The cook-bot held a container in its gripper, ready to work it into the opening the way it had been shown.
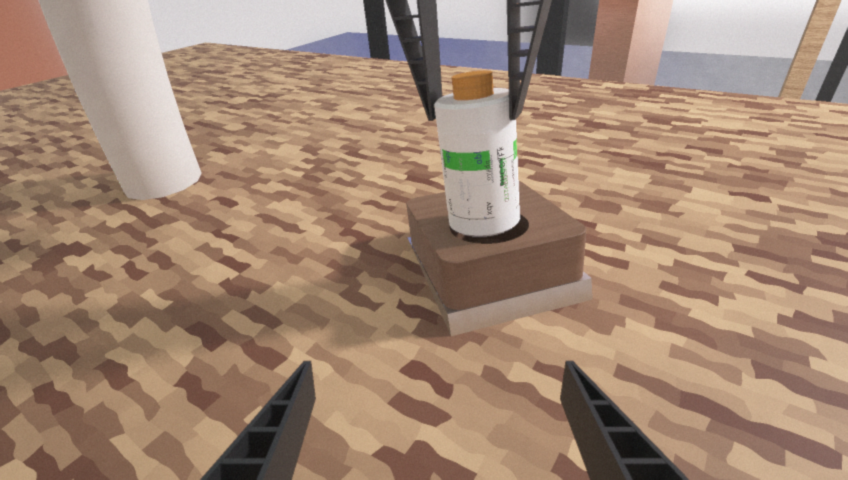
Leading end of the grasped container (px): (484,221)
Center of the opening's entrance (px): (488,224)
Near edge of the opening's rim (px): (489,243)
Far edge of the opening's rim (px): (488,208)
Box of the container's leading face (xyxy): [452, 207, 516, 236]
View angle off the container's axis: 64°
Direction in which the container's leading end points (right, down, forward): [0.14, 0.87, 0.47]
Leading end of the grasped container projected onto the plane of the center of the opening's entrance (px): (484,225)
